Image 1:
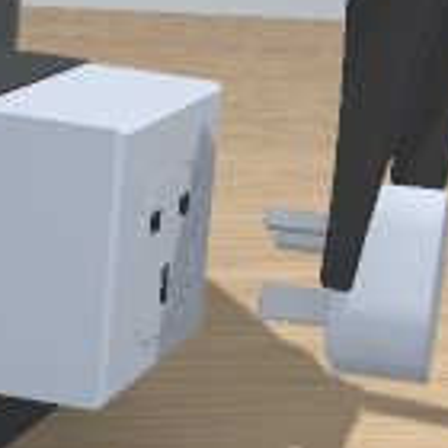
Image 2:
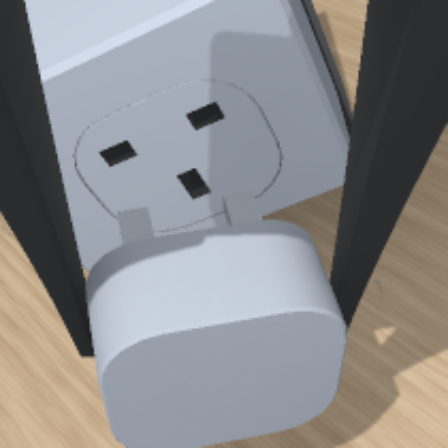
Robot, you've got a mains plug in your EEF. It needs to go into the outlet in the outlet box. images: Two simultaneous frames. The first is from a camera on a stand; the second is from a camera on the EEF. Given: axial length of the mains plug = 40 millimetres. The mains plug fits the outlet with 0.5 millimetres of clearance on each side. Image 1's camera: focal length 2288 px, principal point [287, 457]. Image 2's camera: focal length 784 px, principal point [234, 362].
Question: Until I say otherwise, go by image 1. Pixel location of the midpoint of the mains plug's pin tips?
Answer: [264, 268]

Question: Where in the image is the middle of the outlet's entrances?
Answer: [166, 252]

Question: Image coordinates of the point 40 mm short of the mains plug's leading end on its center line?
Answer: [437, 290]

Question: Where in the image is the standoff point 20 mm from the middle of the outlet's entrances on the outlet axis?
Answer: [249, 265]

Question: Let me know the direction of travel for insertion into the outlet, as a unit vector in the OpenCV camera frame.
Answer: [-0.96, -0.17, 0.21]

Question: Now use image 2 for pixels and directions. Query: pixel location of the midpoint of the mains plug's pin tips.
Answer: [188, 239]

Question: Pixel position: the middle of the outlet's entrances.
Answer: [180, 163]

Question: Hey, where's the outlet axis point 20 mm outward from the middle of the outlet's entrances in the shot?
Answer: [187, 226]

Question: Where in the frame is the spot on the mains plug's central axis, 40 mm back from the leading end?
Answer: [226, 388]

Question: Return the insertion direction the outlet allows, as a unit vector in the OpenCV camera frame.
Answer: [-0.11, -0.83, 0.54]

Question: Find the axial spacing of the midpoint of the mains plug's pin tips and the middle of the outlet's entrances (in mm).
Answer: 24 mm

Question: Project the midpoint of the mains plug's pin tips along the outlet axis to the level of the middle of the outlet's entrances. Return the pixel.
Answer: [180, 163]

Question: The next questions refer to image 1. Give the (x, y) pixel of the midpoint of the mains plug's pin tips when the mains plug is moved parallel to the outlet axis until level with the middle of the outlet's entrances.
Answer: [166, 252]

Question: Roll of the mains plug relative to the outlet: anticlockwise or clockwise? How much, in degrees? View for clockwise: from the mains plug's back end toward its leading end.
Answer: Clockwise, 23.4 degrees

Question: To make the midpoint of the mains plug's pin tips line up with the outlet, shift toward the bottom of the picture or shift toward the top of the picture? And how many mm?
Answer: 0 mm

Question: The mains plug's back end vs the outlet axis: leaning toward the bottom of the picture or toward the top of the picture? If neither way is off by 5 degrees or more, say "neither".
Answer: neither

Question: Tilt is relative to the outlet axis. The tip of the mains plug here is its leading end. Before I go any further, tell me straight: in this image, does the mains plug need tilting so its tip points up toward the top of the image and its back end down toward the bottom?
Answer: Yes

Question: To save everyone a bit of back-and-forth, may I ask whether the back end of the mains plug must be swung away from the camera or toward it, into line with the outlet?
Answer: Toward

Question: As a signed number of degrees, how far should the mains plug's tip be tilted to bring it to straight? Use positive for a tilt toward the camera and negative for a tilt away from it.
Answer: -6.3°

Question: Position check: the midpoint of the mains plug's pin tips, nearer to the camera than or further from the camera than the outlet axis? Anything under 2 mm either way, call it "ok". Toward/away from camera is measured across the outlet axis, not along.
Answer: ok

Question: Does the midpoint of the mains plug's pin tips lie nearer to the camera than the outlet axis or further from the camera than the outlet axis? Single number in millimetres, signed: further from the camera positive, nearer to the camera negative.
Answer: 0
